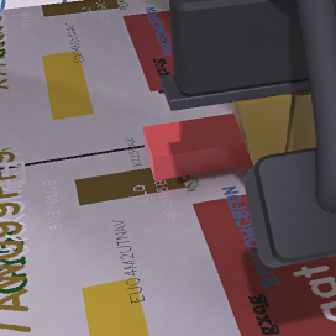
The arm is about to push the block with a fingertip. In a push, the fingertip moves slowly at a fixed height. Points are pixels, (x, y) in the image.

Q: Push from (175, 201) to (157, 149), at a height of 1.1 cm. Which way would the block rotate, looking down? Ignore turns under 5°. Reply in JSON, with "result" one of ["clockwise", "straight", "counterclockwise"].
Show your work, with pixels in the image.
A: In the image, it goes mostly up.
The center of mass is at (212, 143).
The push's line passes left of the center of mass.
Pushing up, left of the center of mass, turns it clockwise.
Answer: {"result": "clockwise"}
